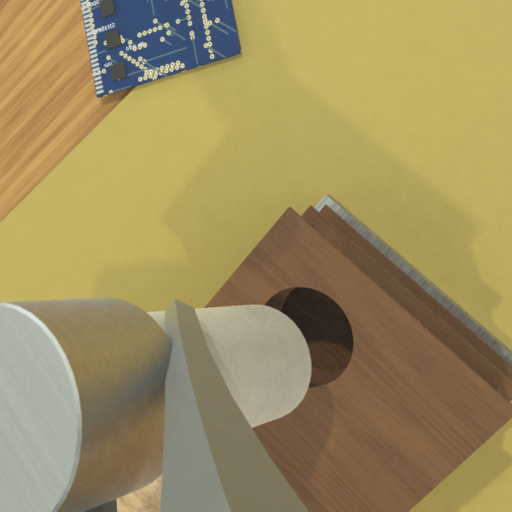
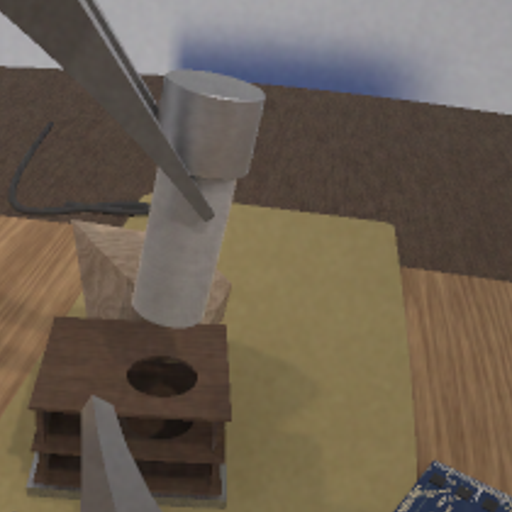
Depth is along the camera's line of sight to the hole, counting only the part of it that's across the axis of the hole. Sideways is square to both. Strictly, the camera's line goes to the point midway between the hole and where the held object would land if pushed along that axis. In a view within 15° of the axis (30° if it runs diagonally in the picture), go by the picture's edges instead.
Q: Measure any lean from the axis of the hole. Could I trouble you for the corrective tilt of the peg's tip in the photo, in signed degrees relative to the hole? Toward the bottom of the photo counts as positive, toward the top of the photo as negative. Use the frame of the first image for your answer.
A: -8°
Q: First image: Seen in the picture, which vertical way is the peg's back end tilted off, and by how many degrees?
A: Up, 8°
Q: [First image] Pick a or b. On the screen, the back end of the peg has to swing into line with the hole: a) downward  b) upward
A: a
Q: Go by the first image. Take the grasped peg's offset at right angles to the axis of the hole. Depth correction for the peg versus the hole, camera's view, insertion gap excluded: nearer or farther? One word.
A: nearer
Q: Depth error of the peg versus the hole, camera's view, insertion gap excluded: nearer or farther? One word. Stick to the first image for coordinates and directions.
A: farther
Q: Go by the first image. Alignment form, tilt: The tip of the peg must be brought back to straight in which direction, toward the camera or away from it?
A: The tip must be brought back 3° away from the camera.
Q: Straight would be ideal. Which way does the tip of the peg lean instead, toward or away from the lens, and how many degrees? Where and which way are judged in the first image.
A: Toward the lens, 3°
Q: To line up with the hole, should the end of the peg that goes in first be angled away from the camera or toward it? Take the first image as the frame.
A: away
